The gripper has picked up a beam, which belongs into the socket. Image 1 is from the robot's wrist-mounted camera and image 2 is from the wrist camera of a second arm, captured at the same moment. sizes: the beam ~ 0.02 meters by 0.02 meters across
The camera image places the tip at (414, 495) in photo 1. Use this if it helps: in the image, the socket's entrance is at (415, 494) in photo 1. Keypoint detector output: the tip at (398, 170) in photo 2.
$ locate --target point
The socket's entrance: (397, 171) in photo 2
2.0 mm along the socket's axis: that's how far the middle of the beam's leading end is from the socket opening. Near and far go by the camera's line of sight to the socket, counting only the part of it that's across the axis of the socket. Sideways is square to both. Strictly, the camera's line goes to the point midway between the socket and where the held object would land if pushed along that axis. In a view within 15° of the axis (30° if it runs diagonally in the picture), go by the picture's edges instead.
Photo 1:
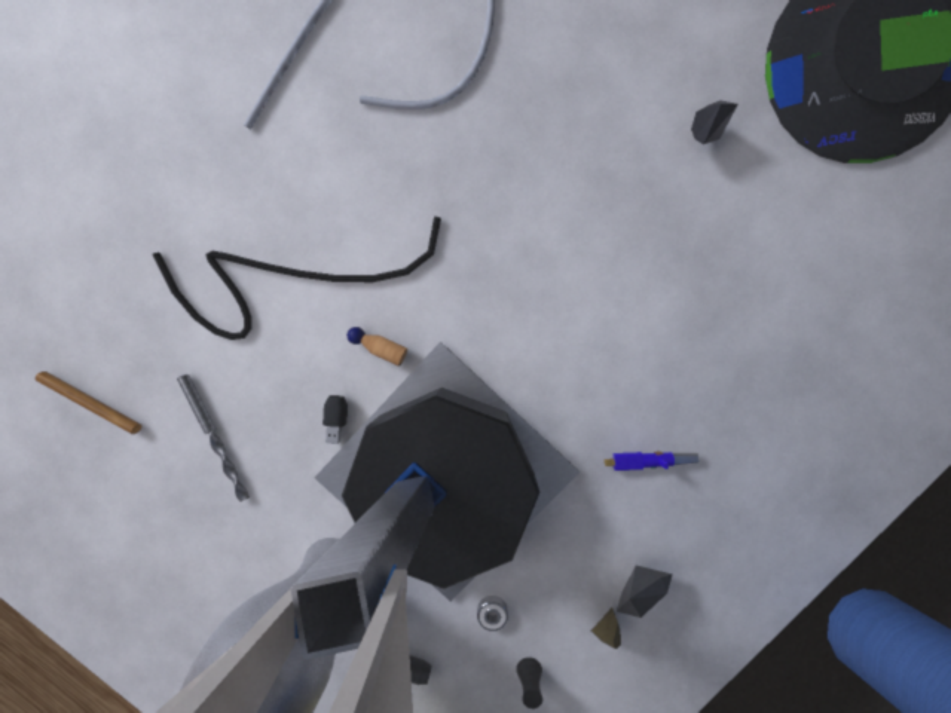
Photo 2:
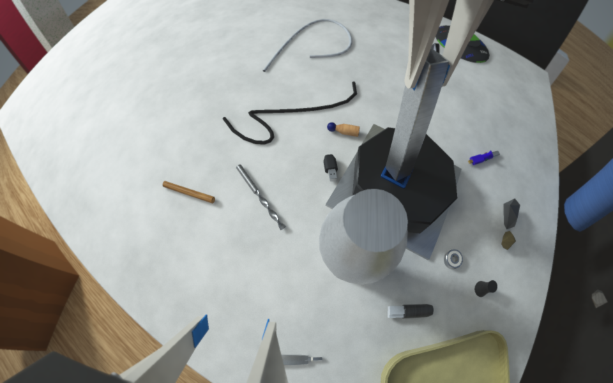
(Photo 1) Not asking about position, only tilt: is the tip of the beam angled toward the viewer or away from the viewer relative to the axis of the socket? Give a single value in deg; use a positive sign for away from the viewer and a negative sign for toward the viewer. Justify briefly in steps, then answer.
Tip at (414, 495)
50 mm back along its center line: (395, 523)
If it were straight, that would be at (395, 540)
The difference has a component of 15.3 px toward the viewer
At about 2.06 px/mm, that's 15.3 / 2.06 = 7.4 mm
Its back end leans asin(7.4 / 50) = 9° that way, so its tip points away from the viewer
Answer: 9
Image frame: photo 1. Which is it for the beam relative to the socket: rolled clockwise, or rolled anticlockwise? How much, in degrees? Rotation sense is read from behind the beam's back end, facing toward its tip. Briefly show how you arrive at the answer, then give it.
Across its tip, its midline runs from (411, 478) to (418, 513)
Matched to the socket, that would run from (402, 483) to (427, 508)
So it's rolled about 34° clockwise
Answer: Clockwise, 34°
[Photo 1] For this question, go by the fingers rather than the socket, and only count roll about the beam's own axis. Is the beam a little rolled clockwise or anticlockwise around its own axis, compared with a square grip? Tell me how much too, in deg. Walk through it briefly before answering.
Across its tip, its midline runs from (411, 478) to (418, 513)
Square in the fingers, that would run from (414, 478) to (414, 513)
So it's rolled about 12° anticlockwise
Answer: Anticlockwise, 12°
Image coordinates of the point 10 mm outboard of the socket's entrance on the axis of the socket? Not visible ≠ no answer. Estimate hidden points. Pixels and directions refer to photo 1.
(412, 501)
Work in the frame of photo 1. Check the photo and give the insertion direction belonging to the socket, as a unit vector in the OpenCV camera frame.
[0.03, -0.08, 1.00]
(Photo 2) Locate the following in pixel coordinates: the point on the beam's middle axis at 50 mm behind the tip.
(409, 135)
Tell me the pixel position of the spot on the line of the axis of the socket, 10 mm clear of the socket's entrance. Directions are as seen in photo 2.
(400, 166)
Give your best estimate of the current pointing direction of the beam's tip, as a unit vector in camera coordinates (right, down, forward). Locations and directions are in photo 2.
[0.06, 0.55, 0.83]
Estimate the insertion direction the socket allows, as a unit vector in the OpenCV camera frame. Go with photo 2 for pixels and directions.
[0.03, 0.41, 0.91]
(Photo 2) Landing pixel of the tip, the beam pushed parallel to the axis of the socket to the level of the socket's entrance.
(397, 171)
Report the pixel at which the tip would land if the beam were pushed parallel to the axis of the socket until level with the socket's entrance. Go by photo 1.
(415, 494)
